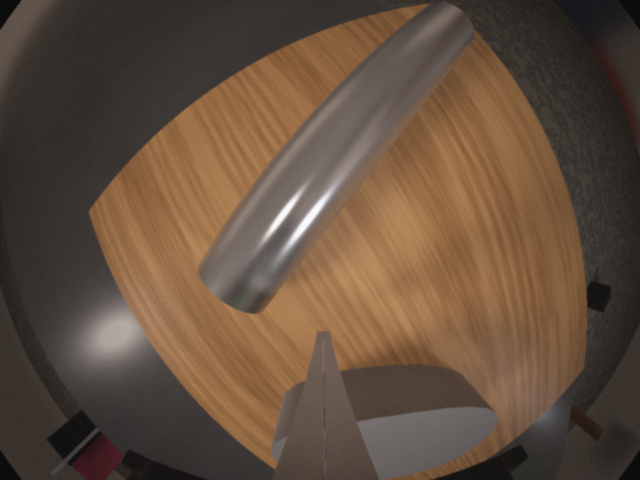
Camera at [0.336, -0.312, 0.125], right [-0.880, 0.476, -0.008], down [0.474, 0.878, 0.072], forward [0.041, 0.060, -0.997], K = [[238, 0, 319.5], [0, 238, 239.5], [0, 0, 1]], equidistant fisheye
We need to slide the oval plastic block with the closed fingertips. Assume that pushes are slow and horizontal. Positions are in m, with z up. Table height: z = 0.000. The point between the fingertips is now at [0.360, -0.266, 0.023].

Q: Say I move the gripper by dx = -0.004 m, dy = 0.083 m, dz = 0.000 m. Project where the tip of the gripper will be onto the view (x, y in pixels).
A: [392, 426]

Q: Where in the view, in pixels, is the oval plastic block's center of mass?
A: [390, 425]

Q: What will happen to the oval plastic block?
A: It slides along with almost no turn.
